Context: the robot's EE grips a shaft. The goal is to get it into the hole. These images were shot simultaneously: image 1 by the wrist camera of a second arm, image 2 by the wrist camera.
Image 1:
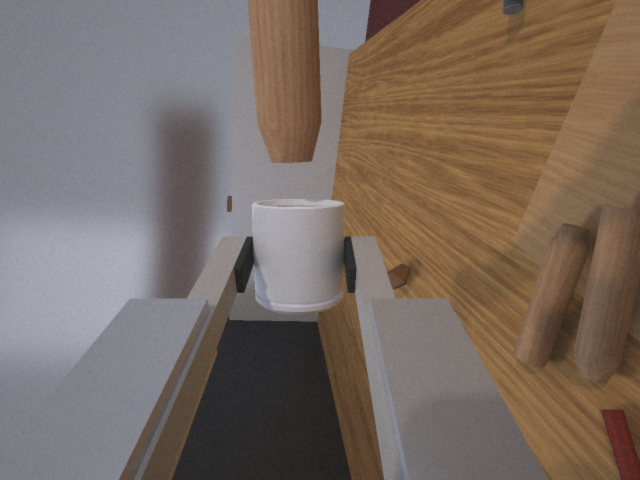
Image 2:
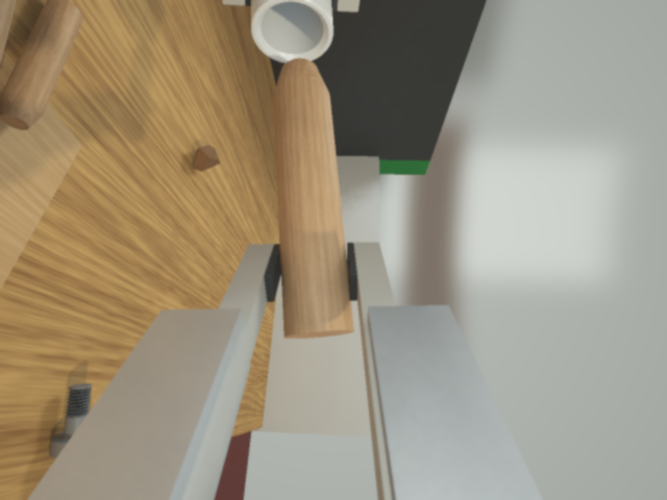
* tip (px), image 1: [291, 161]
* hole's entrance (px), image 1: [298, 202]
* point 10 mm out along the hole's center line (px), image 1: [298, 173]
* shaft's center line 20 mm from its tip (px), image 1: [288, 101]
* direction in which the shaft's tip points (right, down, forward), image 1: [0.03, 0.96, 0.26]
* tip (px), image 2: [299, 72]
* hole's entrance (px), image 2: [292, 34]
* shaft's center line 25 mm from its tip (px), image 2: [303, 124]
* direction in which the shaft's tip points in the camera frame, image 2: [-0.09, -0.95, 0.30]
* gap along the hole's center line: 14.1 mm
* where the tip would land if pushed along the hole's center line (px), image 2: [298, 43]
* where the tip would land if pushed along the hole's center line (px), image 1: [292, 201]
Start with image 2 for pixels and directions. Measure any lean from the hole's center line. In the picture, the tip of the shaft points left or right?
left
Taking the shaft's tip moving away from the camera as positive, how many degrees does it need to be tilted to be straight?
-4°
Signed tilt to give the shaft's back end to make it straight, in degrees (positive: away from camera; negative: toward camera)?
+4°
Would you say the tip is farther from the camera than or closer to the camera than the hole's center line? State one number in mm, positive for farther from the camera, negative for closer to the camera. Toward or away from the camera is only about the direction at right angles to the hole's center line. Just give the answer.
4.6
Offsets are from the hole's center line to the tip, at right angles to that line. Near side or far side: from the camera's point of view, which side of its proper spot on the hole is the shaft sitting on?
Far side
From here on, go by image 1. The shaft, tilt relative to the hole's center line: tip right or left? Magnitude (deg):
2 degrees right
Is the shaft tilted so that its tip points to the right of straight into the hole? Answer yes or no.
yes
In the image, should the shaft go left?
No
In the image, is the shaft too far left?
Yes
